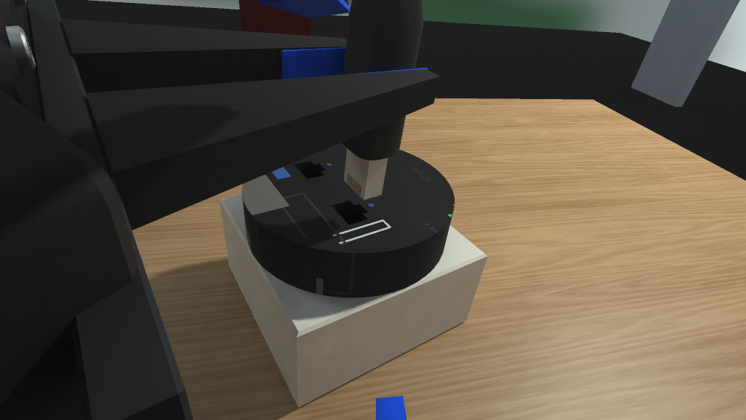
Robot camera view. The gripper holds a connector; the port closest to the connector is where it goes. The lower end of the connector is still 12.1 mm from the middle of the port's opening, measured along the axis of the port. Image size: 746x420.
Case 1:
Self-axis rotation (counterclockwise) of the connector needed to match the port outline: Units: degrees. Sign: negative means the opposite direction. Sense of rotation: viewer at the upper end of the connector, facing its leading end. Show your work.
Across its leading end, its midline runs from [350, 191] to [373, 185]
Matched to the port, that would run from [350, 191] to [374, 185]
So it's rolled about 2° counterclockwise
Answer: -2
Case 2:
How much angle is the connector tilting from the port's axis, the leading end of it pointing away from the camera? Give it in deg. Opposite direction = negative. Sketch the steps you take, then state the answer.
Leading end at [362, 188]
50 mm back along its center line: [386, 14]
If it were straight, that would be at [378, 12]
The difference has a component of 1.1 px towards the camera
At about 0.69 px/mm, that's 1.1 / 0.69 = 1.6 mm
Its upper end leans asin(1.6 / 50) = 2° that way, so its leading end points away from the camera
Answer: 2
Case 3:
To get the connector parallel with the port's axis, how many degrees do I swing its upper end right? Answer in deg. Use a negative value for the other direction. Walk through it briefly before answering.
Leading end at [362, 188]
50 mm back along its center line: [386, 14]
If it were straight, that would be at [378, 12]
The difference has a component of 8.1 px right
At about 4.16 px/mm, that's 8.1 / 4.16 = 1.9 mm
Its upper end leans asin(1.9 / 50) = 2° that way, so its leading end points left
Answer: -2
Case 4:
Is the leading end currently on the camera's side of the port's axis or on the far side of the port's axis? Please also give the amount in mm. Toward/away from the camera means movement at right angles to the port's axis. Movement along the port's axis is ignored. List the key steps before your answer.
Leading end at [362, 188], port at [349, 212]
Gap along the axis ≈ 12.1 mm
Pushed straight in, it lands at [359, 219]
Its miss has a component of 6.4 px towards the camera
Scale that way ≈ 1.75 px/mm
Offset = 6.4 / 1.75 = 3.7 mm
Answer: 3.7 mm to the camera's side
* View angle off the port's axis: 55°
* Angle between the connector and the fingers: 90°
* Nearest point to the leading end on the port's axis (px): [351, 181]
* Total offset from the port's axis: 5.1 mm
